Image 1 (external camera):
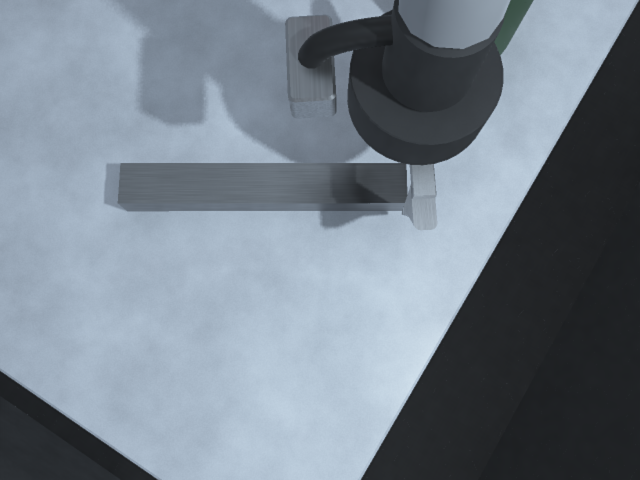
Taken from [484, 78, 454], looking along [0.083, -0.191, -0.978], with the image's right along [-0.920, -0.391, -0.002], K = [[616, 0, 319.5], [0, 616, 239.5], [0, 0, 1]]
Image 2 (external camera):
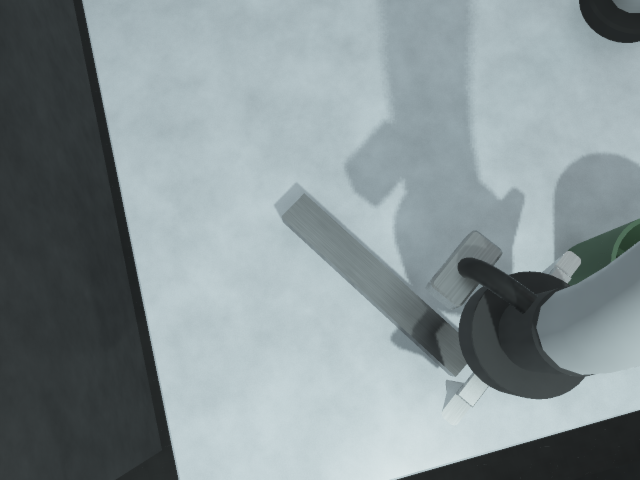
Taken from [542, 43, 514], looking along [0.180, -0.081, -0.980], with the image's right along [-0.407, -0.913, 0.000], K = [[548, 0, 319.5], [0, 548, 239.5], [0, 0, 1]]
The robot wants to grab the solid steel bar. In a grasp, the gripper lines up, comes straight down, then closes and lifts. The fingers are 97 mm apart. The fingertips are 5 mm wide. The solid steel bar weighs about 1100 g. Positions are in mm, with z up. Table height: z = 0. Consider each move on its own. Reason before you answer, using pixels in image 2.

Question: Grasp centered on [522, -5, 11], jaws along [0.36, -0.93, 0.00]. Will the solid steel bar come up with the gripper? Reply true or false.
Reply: Open fingertips: [339, 387] and [414, 310]
Their height above the table: 11 mm
Way in: a finger hits the solid steel bar at [418, 310].
Answer: false

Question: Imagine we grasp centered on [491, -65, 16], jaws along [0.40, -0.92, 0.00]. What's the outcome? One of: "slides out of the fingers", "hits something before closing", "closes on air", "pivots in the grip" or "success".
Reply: Open fingertips: [418, 394] and [488, 312]
Their height above the table: 16 mm
Way in: clear.
The fingers overlap it by 6 mm from their tips.
Width at the pads: 30 mm
Once gripped, the pads press on it head-on.
Weight: about 1100 g
Center of mass: [376, 283], 92 mm horizontally from the middle of where it's gripped
That's more twist than the pads can resist.
Answer: pivots in the grip

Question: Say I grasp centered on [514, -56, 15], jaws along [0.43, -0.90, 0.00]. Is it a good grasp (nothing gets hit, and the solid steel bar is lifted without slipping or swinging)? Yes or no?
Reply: Open fingertips: [398, 375] and [465, 292]
Their height above the table: 15 mm
Way in: clear.
The fingers overlap it by 8 mm from their tips.
Width at the pads: 30 mm
Once gripped, the pads press on it head-on.
Weight: about 1100 g
Center of mass: [376, 283], 67 mm horizontally from the middle of where it's gripped
That's more twist than the pads can resist.
Answer: No

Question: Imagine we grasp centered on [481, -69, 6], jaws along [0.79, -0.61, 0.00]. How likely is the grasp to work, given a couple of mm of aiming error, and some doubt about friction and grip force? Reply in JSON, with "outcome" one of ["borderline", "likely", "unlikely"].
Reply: Open fingertips: [449, 415] and [469, 308]
Their height above the table: 6 mm
Way in: clear.
The fingers overlap it by 17 mm from their tips.
They meet a corner or a slope.
That's too steep for friction to hold.
Answer: {"outcome": "unlikely"}

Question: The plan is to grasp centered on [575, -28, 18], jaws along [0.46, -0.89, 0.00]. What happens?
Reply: Open fingertips: [343, 325] and [408, 242]
Their height above the table: 18 mm
Way in: clear.
The fingers overlap it by 5 mm from their tips.
Width at the pads: 30 mm
Once gripped, the pads press on it about 5° from head-on.
Weight: about 1100 g
Center of mass: [376, 283], 0 mm horizontally from the middle of where it's gripped
The pads can hold that.
Answer: It's held firmly, and lifts cleanly.

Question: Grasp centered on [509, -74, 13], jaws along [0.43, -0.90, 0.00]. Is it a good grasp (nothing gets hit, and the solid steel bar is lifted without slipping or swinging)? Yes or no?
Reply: Open fingertips: [418, 372] and [484, 290]
Their height above the table: 13 mm
Way in: clear.
The fingers overlap it by 10 mm from their tips.
Width at the pads: 30 mm
Once gripped, the pads press on it head-on.
Weight: about 1100 g
Center of mass: [376, 283], 79 mm horizontally from the middle of where it's gripped
That's more twist than the pads can resist.
Answer: No
